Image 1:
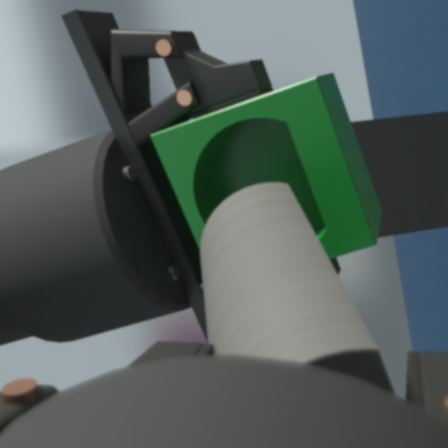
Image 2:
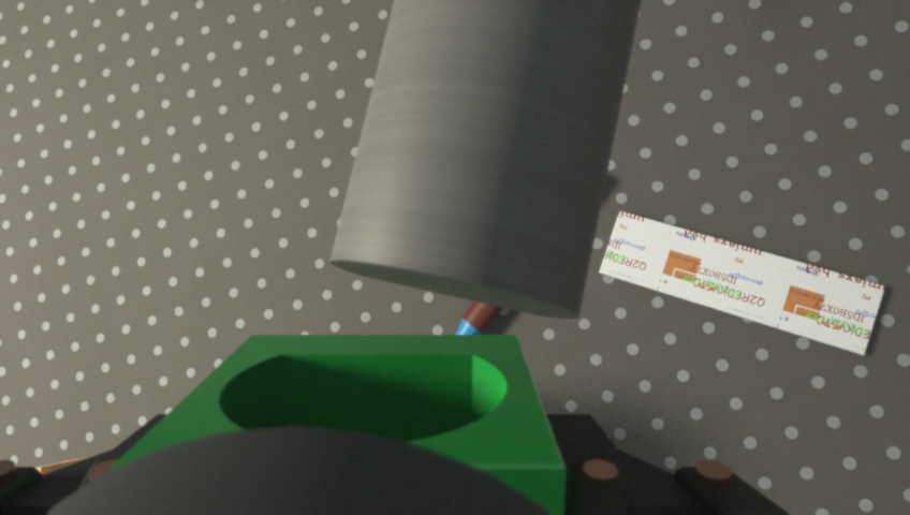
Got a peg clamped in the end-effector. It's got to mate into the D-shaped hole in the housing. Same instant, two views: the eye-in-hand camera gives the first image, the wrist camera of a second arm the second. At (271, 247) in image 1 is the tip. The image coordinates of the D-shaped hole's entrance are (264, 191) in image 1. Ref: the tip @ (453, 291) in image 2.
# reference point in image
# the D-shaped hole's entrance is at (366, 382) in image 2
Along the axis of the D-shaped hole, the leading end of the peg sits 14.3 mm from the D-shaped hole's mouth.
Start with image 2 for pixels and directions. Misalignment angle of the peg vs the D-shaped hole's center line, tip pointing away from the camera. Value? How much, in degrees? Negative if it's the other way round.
-17
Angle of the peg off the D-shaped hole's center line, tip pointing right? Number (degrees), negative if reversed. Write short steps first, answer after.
Tip at (453, 291)
30 mm back along its center line: (495, 103)
If it were straight, that would be at (453, 83)
The difference has a component of 47.4 px right
At about 6.71 px/mm, that's 47.4 / 6.71 = 7.1 mm
Its back end leans asin(7.1 / 30) = 14° that way, so its tip points left
=> -14
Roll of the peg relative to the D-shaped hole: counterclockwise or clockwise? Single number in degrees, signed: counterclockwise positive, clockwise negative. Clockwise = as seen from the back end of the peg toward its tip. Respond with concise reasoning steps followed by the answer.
Across its tip, its midline runs from (332, 264) to (575, 318)
Matched to the D-shaped hole, that would run from (332, 264) to (575, 318)
So it's rolled about 0°
=> 0
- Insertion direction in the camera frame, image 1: [0.05, -0.26, 0.96]
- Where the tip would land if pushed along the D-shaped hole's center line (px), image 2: (453, 382)
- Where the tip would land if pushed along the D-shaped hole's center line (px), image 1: (281, 232)
